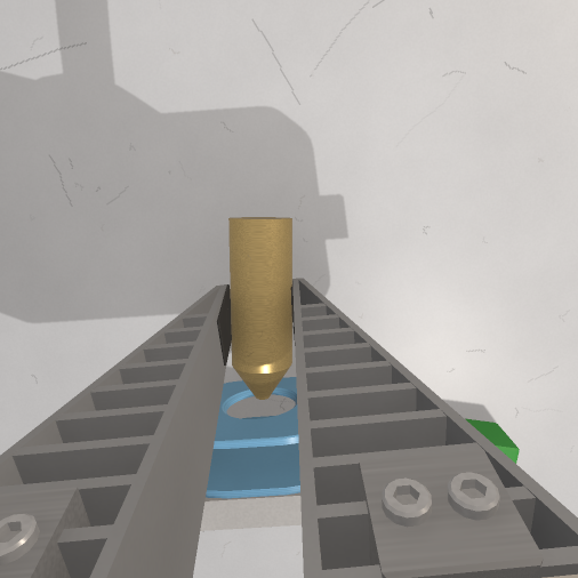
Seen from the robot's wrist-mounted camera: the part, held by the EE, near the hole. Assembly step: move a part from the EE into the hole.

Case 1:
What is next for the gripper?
Swing the part's back end 4 deg to the left, pivoting on its tip. Shift the part 2 mm nearer to the camera. Then push it straight in.
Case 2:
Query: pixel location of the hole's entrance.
(260, 401)
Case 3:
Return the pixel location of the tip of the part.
(262, 397)
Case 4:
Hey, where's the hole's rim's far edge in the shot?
(259, 389)
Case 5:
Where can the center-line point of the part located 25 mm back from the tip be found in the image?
(261, 324)
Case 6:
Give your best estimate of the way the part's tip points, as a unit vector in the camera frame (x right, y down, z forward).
[-0.01, 0.99, 0.17]
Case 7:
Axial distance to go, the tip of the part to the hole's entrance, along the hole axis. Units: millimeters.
1 mm
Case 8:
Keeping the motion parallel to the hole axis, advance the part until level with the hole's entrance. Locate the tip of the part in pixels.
(262, 398)
